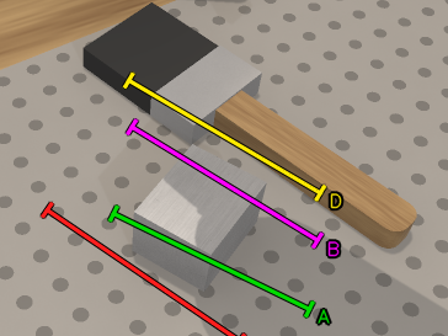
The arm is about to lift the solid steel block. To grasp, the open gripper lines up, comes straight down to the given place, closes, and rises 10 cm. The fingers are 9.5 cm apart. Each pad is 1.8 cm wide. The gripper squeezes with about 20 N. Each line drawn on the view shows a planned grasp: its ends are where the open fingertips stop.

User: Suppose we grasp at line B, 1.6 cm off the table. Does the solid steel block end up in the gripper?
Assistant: Yes.
